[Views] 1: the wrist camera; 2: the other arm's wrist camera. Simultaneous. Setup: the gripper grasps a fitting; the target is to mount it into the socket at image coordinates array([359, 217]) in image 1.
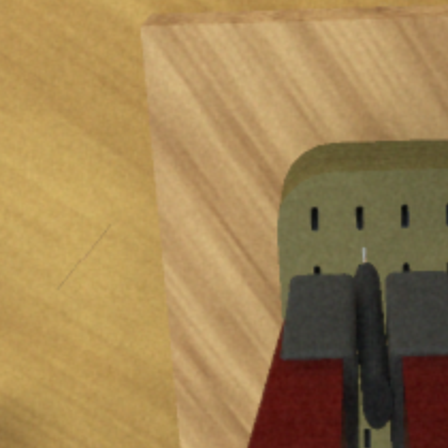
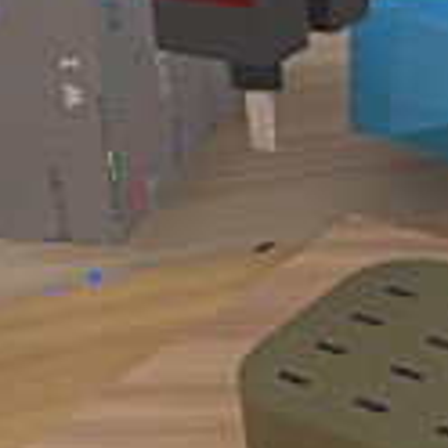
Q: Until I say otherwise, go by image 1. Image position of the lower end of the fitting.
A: (364, 259)
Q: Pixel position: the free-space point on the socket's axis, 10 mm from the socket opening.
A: (360, 245)
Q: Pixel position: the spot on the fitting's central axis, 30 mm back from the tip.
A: (374, 374)
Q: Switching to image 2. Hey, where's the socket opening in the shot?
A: (331, 348)
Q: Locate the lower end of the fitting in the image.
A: (266, 149)
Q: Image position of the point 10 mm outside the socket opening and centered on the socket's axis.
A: (326, 288)
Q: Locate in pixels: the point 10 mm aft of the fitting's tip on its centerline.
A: (256, 80)
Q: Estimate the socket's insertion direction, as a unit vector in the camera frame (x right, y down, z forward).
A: [0.03, 0.83, 0.56]
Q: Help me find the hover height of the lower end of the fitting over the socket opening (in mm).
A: 29.2 mm
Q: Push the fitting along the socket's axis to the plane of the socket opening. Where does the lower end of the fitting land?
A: (283, 329)
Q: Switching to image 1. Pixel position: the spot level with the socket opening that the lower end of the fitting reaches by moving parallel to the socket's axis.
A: (362, 175)
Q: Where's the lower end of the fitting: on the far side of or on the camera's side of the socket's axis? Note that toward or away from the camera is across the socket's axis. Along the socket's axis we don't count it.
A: camera's side
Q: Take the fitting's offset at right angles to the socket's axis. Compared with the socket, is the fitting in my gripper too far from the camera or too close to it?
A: It's too close to the camera.
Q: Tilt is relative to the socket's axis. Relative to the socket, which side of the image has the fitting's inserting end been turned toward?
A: Left
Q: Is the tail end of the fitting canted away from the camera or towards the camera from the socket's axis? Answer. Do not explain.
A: towards
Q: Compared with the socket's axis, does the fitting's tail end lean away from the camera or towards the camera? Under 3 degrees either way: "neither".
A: towards
